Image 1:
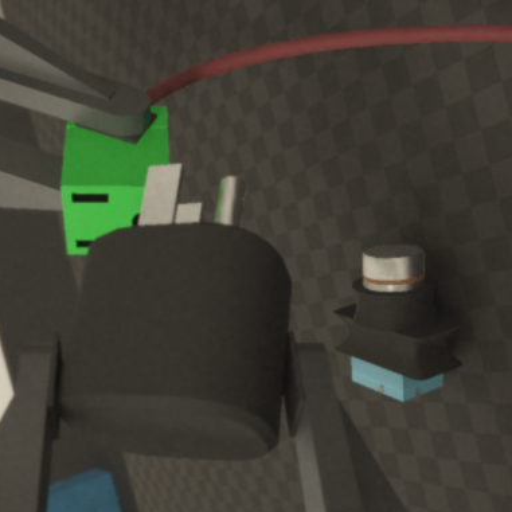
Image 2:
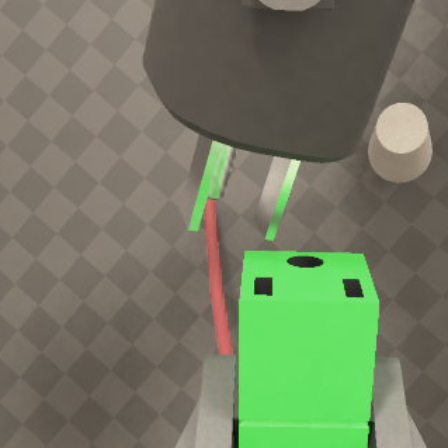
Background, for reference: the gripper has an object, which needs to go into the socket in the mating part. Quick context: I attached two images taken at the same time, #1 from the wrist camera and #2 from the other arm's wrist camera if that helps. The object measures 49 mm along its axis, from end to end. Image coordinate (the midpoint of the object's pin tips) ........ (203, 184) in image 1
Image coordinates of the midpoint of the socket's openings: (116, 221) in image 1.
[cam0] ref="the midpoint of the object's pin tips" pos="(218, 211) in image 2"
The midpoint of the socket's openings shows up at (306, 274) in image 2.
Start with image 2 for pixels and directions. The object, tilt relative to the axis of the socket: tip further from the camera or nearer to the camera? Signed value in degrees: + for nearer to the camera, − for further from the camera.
-10

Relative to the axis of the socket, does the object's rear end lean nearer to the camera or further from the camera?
Nearer

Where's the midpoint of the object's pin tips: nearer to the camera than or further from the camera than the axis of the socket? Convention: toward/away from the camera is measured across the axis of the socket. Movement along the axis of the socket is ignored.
Further

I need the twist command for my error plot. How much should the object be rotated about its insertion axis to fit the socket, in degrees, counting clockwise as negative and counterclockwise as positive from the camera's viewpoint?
-20°

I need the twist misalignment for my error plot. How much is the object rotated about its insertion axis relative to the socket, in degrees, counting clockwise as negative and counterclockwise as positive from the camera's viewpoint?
20°

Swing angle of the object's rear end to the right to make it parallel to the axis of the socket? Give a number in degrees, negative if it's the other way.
-16

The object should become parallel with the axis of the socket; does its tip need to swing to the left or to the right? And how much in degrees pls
16 degrees right

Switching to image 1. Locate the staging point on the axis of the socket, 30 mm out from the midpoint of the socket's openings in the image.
(113, 337)

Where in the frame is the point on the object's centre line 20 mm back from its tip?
(189, 278)

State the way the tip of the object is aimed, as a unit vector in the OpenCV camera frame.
[0.14, -0.91, 0.40]

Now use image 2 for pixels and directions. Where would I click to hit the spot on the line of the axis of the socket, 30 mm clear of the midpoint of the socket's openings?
(316, 58)

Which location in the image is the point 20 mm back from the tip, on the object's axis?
(252, 94)

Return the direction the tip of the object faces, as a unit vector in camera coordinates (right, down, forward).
[-0.31, 0.79, 0.52]

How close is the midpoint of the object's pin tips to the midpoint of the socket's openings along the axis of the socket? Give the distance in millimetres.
4.6 mm

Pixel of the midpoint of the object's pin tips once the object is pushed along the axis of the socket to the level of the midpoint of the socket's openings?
(218, 238)

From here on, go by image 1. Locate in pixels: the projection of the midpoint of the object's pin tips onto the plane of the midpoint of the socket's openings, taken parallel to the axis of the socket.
(201, 168)

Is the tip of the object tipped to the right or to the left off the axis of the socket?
Right

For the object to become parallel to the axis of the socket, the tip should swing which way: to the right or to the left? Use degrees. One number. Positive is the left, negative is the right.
10
